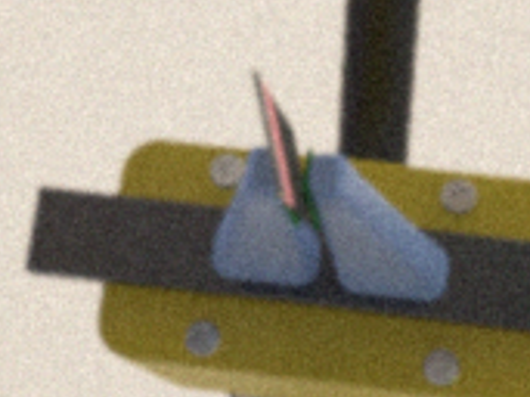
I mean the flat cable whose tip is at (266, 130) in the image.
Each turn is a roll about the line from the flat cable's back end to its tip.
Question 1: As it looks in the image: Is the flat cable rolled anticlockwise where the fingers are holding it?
Yes
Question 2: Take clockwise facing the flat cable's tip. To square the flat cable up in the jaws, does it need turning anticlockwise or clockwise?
Clockwise
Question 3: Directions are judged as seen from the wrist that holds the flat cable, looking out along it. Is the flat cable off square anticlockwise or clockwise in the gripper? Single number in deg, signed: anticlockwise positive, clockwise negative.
-18.9
